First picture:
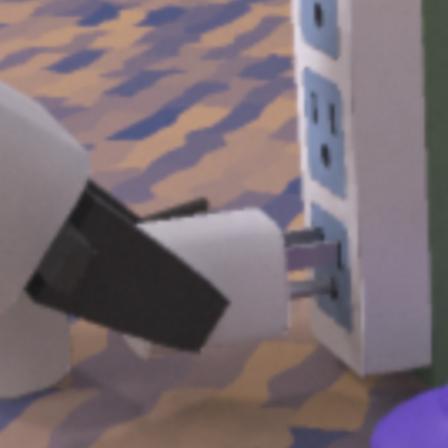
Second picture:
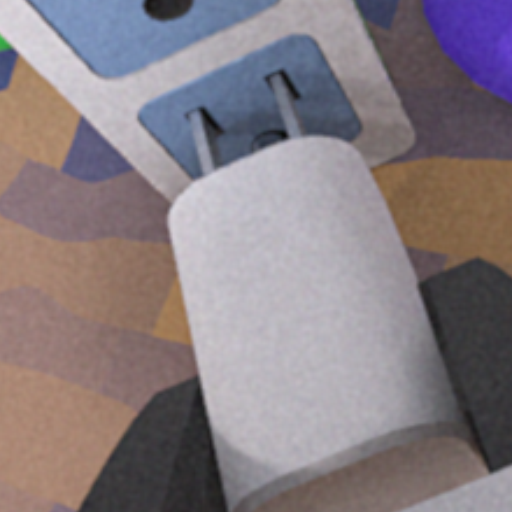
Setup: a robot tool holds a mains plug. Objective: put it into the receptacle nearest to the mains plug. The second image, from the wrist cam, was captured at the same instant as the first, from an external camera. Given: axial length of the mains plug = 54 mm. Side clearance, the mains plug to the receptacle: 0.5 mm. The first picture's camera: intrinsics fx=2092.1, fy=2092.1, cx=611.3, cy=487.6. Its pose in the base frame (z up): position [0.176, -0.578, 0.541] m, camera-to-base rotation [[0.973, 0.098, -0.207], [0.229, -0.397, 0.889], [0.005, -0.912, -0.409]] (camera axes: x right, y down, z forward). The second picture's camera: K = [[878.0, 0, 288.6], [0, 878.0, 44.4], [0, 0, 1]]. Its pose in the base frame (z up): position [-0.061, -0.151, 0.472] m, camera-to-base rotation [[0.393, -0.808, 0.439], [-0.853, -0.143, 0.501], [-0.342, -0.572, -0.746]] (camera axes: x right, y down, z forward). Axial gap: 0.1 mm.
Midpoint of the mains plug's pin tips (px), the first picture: (330, 263)
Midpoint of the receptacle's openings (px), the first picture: (331, 267)
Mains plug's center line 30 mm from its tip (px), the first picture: (220, 280)
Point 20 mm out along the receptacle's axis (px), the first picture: (258, 278)
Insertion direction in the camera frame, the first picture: [0.88, -0.19, 0.43]
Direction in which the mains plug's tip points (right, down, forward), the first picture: [0.88, -0.19, 0.43]
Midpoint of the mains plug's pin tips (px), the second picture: (253, 121)
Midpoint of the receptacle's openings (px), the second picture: (257, 123)
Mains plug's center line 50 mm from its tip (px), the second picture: (359, 461)
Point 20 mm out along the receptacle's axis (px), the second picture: (292, 236)
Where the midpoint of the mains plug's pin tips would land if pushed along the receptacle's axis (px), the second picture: (252, 121)
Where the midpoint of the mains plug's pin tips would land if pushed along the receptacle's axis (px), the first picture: (330, 263)
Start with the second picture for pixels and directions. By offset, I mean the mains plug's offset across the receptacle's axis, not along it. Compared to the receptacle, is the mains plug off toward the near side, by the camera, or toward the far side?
Toward the near side, 1 mm.
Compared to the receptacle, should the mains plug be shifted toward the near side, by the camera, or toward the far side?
Toward the far side, 1 mm.
